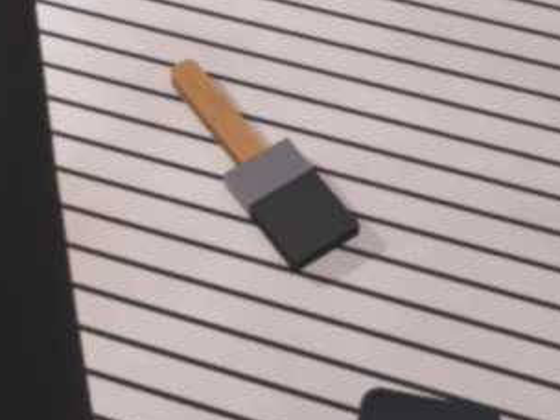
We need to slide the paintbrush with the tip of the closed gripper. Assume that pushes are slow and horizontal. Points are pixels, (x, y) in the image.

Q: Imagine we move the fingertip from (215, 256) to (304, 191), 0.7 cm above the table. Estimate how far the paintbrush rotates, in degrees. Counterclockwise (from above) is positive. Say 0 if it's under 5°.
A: 24
